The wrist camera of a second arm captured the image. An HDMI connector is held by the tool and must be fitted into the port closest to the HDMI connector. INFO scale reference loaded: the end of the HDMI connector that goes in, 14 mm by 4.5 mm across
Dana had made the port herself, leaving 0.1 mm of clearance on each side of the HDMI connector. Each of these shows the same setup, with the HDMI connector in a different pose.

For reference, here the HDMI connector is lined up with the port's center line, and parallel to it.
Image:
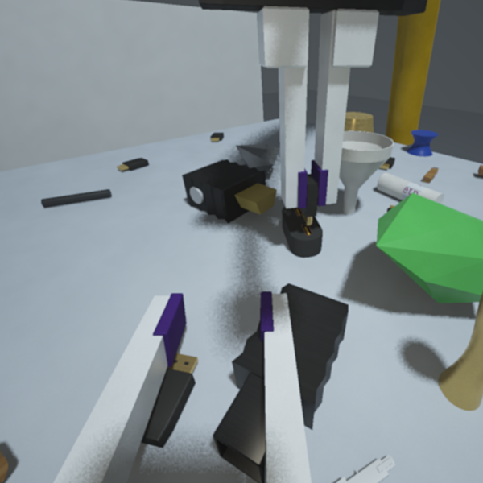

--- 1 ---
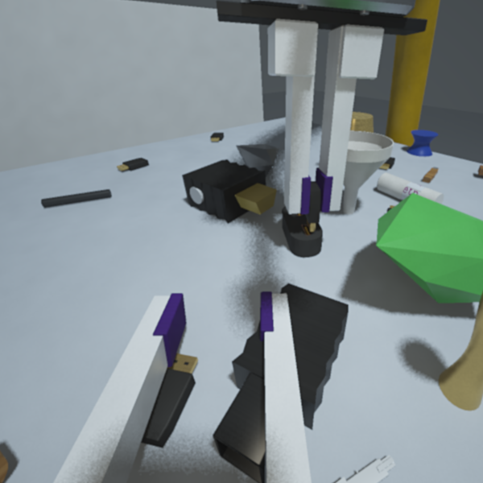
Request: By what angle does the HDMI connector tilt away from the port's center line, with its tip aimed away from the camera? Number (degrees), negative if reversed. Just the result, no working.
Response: -2

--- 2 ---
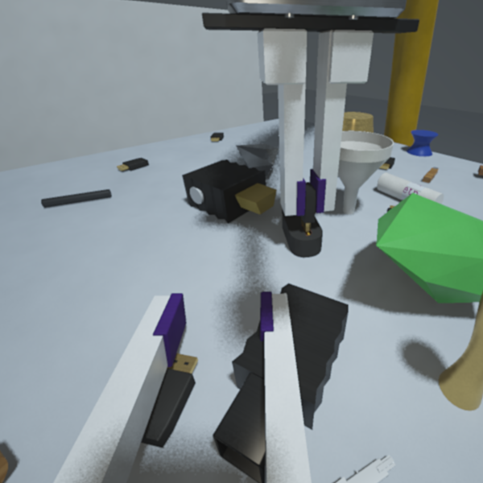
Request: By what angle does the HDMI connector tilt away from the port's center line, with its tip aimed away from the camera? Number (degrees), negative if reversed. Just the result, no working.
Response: -4

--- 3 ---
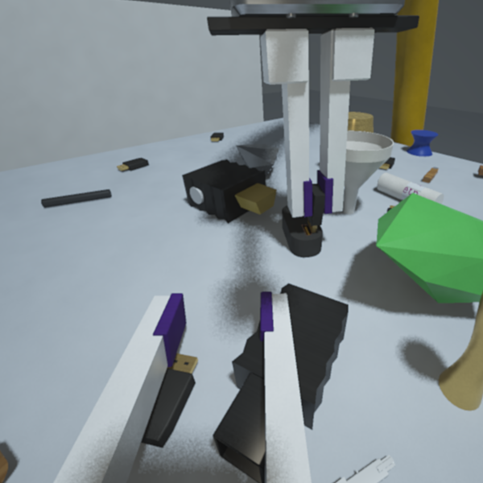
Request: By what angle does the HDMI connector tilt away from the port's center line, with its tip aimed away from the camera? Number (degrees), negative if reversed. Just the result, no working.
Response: +4

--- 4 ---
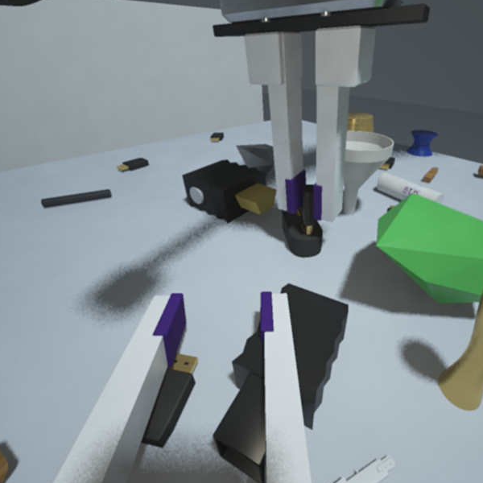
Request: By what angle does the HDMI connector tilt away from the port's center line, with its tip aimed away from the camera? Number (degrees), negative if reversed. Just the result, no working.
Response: -4

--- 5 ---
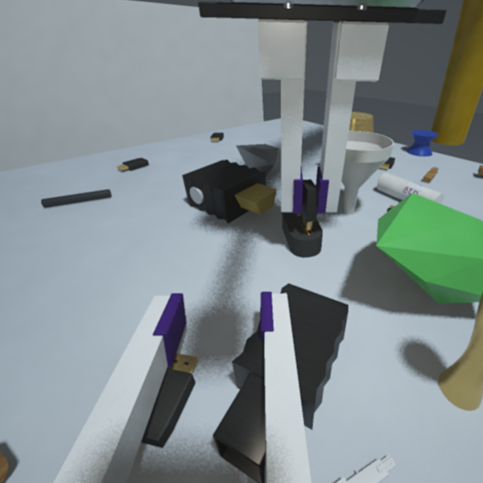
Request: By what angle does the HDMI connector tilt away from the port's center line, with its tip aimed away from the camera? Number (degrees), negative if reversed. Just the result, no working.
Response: 0

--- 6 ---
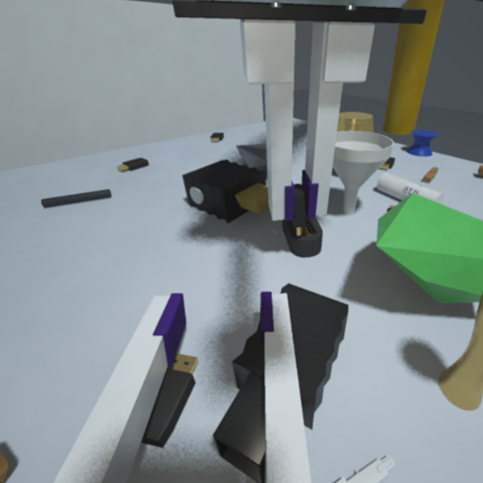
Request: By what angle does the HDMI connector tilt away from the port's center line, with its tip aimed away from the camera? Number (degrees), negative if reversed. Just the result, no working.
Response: +1

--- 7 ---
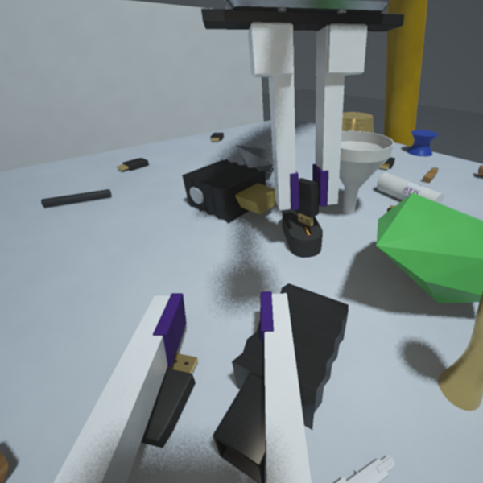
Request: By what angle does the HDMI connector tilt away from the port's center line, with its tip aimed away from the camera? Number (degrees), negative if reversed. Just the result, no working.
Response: -6
